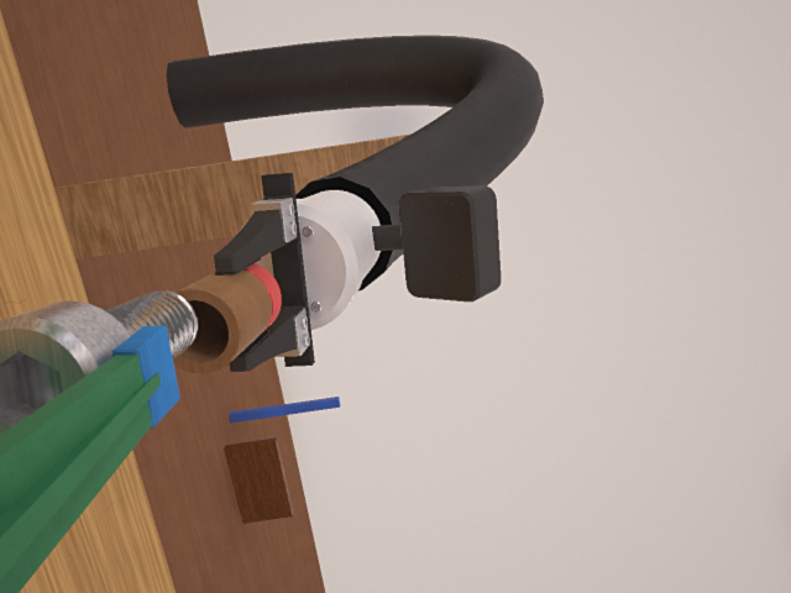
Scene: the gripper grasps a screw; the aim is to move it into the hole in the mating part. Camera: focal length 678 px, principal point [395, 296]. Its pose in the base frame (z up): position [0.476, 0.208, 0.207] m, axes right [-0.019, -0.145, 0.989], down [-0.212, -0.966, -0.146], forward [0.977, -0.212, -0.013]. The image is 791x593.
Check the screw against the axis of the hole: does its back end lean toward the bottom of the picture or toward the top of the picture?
up
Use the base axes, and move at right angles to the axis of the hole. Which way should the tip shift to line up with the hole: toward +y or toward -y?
-y
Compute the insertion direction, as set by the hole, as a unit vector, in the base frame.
[0.99, 0.00, 0.13]
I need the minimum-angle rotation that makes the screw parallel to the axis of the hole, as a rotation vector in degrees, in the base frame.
[0, -1, 3]
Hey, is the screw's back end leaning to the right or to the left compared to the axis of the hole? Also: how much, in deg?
0 degrees
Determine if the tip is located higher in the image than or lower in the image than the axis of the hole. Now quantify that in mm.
6 mm higher
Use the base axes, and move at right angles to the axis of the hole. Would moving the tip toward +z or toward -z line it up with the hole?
+z
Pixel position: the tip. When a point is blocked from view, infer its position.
[166, 322]
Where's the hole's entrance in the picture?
[197, 332]
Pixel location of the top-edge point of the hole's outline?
[195, 300]
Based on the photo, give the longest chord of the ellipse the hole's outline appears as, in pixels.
66
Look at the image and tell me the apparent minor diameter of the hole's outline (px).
59
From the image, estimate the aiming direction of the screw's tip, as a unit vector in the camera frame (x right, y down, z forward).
[0.10, -0.18, 0.98]
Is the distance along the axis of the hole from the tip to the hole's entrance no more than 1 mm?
no
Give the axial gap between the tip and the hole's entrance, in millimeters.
11
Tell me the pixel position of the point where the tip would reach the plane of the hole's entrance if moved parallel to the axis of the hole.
[182, 312]
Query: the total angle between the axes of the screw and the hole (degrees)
3
